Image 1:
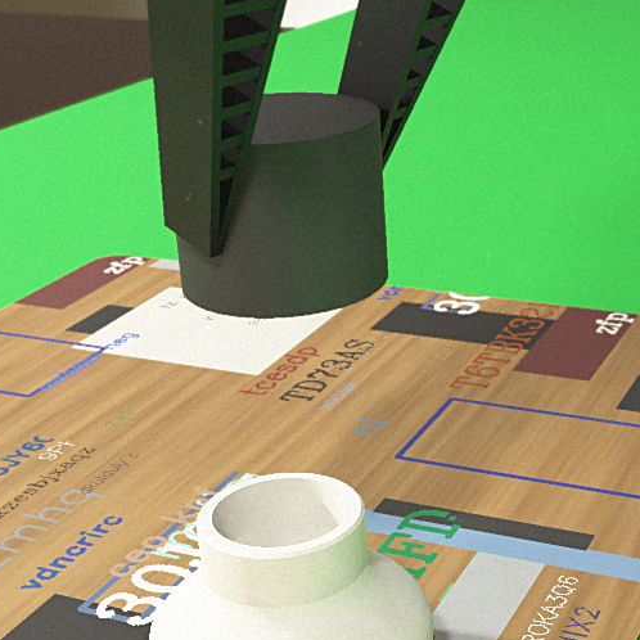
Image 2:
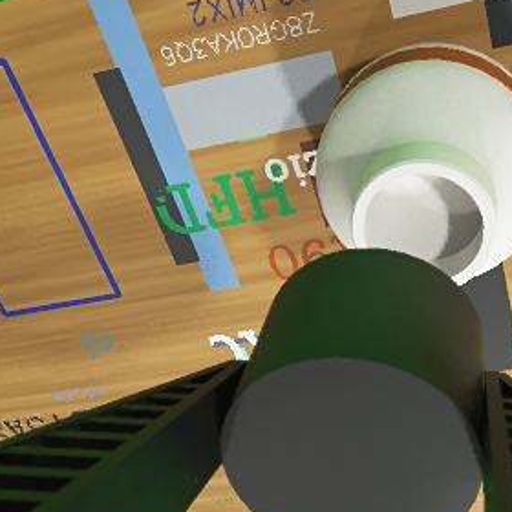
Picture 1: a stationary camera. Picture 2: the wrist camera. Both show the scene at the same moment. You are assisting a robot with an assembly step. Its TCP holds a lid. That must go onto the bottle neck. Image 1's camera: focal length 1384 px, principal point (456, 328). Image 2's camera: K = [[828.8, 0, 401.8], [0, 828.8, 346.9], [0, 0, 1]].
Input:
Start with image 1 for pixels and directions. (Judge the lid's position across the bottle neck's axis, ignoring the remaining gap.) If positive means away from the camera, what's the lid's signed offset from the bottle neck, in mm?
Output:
+2.8 mm

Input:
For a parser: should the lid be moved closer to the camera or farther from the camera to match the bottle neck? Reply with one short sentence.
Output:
It should be moved closer to the camera.

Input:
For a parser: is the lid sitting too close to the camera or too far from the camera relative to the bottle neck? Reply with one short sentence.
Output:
It is too far from the camera.

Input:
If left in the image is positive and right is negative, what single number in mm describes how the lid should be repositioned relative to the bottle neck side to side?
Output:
+4.9 mm

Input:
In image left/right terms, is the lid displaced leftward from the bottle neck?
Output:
No
